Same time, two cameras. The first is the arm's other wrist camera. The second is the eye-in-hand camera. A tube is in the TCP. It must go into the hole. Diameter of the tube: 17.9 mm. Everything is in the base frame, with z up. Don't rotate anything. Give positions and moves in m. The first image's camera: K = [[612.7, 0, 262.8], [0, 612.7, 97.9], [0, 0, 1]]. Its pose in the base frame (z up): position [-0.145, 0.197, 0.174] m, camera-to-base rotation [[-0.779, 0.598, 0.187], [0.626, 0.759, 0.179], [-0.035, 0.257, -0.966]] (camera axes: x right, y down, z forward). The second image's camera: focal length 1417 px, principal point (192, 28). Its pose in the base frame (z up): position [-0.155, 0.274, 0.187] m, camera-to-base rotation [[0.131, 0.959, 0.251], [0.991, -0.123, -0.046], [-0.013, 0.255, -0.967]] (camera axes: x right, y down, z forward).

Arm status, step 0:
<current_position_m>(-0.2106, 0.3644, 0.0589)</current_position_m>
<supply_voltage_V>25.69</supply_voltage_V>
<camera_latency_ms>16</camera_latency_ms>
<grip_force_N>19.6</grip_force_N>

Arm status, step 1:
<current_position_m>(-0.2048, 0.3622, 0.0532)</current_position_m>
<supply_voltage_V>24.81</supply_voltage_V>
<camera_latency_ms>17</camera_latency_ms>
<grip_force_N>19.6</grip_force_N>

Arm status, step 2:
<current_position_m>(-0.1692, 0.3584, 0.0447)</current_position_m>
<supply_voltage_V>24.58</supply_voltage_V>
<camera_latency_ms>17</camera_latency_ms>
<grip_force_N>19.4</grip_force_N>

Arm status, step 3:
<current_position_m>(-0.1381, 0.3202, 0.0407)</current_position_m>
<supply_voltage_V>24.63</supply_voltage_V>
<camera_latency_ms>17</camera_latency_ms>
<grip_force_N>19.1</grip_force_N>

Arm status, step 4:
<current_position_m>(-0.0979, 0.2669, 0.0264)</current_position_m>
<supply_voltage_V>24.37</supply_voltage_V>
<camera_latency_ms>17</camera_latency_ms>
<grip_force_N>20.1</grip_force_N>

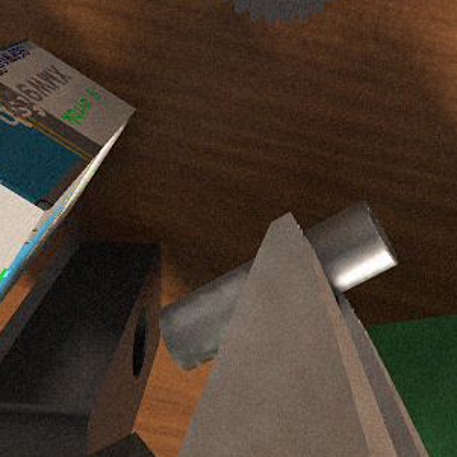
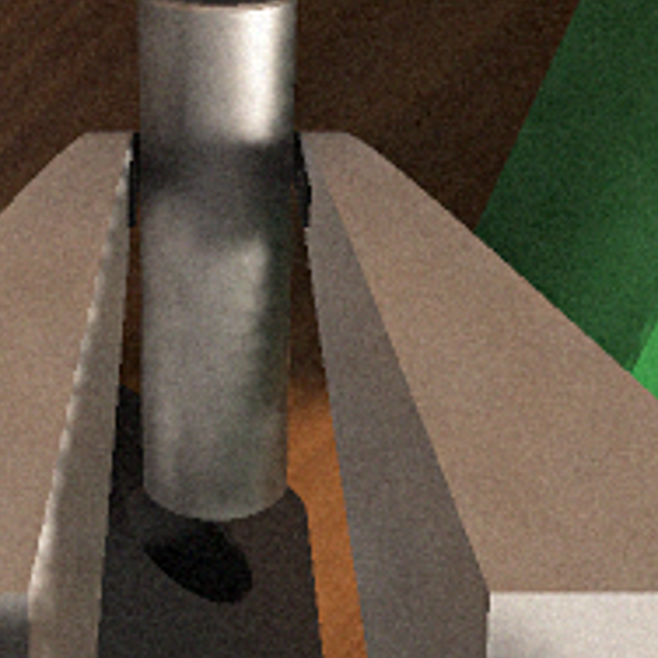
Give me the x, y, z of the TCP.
(-0.0979, 0.2669, 0.0264)
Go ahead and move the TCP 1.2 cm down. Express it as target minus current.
(0.0000, 0.0000, -0.0120)
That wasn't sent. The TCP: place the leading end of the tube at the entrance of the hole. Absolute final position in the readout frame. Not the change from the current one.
(-0.0875, 0.2623, 0.0240)
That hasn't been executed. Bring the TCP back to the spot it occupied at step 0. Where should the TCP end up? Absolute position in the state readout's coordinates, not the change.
(-0.2106, 0.3644, 0.0589)
